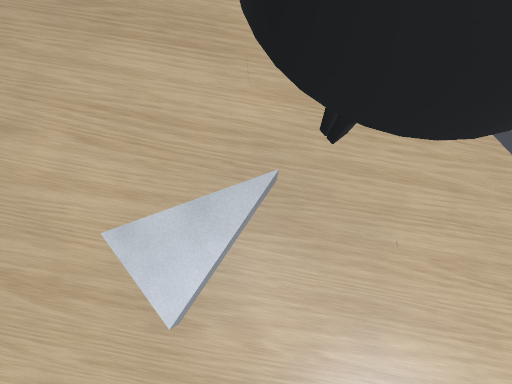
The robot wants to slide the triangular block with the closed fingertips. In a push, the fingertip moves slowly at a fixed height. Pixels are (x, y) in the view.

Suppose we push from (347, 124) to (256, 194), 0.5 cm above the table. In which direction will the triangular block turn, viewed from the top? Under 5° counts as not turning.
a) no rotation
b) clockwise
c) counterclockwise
a
